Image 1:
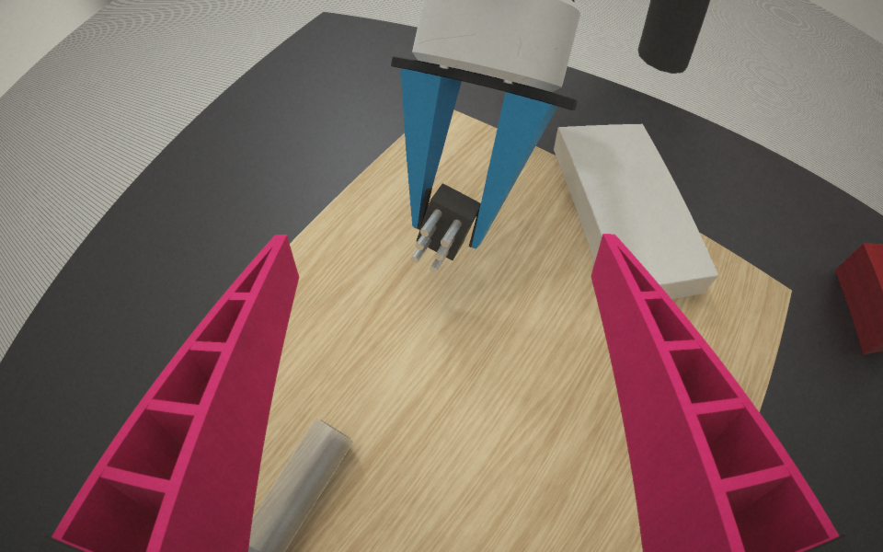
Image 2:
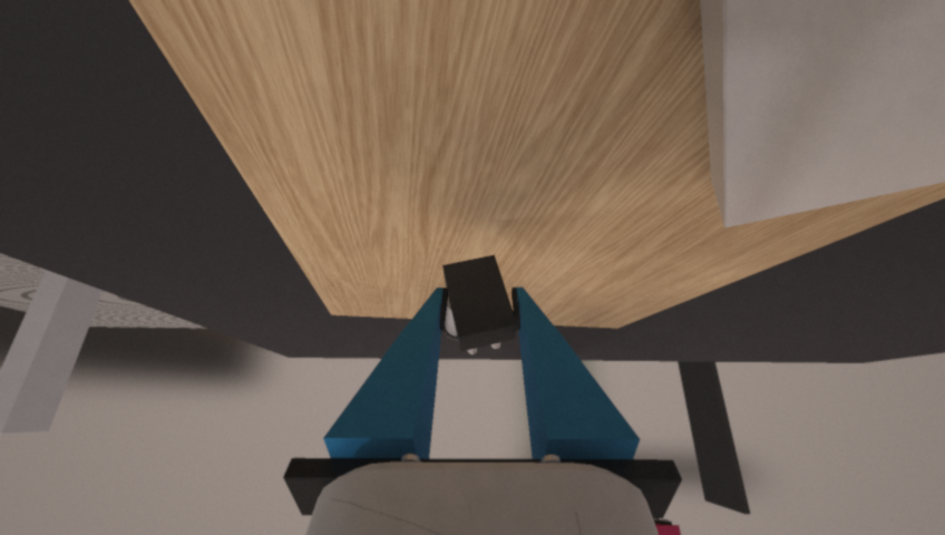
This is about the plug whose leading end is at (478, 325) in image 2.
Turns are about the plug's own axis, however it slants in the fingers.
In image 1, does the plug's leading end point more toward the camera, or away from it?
toward

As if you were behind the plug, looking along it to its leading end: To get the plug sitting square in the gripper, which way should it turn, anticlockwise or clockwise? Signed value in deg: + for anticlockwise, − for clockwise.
-14

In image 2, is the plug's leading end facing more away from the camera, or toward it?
away
